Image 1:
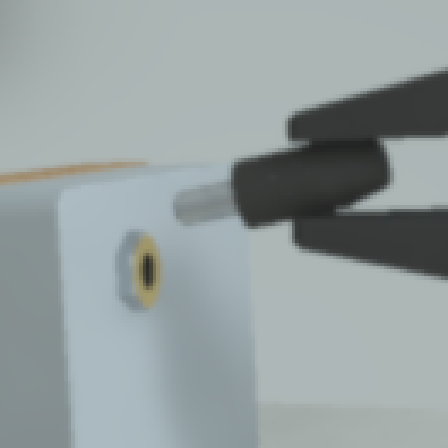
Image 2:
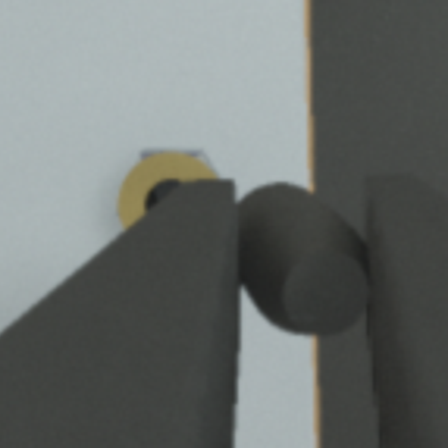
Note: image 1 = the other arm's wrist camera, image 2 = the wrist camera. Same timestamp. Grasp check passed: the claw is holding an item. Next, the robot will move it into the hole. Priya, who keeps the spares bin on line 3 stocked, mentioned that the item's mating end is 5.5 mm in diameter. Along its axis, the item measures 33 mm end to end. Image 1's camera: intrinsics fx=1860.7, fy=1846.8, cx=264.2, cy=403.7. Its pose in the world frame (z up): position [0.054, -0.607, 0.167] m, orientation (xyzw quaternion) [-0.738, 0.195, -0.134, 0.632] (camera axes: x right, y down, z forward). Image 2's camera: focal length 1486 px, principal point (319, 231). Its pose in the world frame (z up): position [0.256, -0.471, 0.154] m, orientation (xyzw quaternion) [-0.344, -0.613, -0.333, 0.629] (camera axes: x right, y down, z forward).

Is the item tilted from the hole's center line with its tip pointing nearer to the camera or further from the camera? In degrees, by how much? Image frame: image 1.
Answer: 1.1 degrees further
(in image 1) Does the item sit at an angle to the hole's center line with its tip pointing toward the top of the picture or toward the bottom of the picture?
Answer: Down
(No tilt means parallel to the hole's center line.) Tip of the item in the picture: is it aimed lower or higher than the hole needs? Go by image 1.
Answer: lower
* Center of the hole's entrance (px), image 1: (147, 271)
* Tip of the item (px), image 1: (178, 209)
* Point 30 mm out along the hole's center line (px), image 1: (333, 267)
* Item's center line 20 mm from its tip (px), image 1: (300, 182)
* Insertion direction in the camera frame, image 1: [-0.95, -0.01, 0.31]
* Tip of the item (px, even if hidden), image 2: (260, 216)
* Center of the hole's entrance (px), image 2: (171, 205)
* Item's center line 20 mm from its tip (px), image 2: (296, 258)
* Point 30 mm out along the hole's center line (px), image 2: (143, 271)
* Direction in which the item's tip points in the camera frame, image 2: [-0.20, -0.19, 0.96]
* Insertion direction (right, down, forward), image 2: [-0.02, -0.20, 0.98]
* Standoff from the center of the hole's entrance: 5.6 mm
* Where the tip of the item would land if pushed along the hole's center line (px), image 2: (261, 206)
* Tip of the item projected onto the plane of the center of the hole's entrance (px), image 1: (145, 210)
